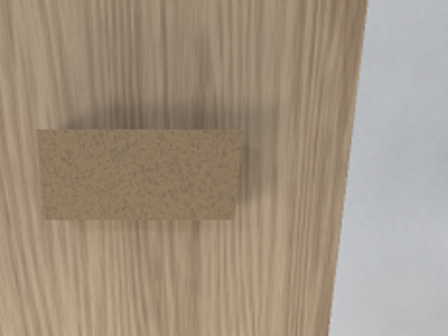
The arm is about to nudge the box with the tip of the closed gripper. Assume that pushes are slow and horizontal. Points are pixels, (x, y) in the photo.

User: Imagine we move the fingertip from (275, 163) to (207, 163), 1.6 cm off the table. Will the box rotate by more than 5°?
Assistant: No
